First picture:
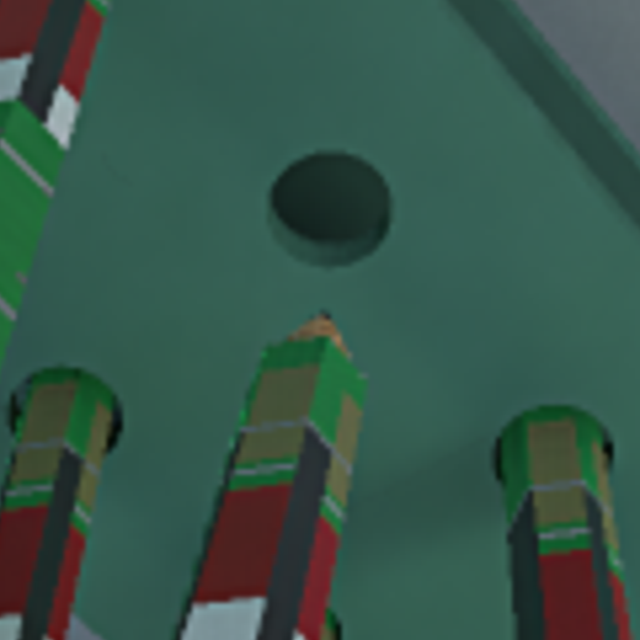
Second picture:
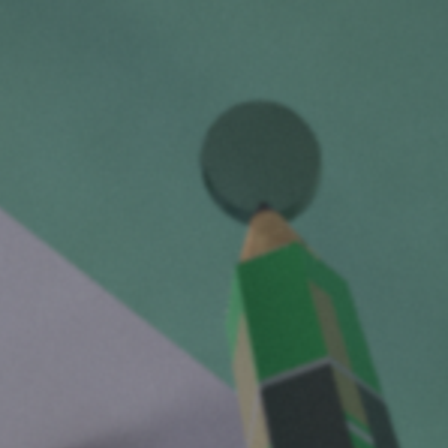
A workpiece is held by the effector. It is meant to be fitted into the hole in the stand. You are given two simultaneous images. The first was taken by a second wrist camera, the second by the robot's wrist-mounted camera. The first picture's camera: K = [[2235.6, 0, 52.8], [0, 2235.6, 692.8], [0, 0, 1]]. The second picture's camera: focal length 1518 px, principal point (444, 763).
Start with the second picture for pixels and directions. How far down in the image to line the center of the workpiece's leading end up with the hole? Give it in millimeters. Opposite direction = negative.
+1
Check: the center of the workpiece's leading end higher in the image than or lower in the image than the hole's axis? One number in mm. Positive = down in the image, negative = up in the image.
-1
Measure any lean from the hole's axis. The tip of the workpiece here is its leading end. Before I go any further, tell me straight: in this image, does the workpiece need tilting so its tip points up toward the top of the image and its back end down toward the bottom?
No
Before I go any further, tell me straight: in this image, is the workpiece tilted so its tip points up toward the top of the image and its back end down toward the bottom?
Yes
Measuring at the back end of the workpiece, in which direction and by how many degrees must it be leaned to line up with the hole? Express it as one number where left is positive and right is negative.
+4°
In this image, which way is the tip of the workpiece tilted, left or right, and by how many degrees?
Left, 4 degrees
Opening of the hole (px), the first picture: (329, 210)
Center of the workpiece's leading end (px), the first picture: (324, 317)
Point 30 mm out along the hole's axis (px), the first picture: (320, 371)
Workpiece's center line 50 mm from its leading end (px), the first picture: (261, 571)
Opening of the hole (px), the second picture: (261, 165)
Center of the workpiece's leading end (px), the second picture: (262, 207)
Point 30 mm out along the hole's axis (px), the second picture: (267, 261)
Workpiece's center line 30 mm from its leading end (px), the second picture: (306, 387)
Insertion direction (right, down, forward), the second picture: [-0.11, -0.56, 0.82]
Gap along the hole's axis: 19 mm
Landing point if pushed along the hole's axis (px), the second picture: (259, 153)
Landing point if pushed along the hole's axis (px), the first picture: (329, 221)
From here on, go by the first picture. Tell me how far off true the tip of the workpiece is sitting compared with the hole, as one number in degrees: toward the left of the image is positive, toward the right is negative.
-3°
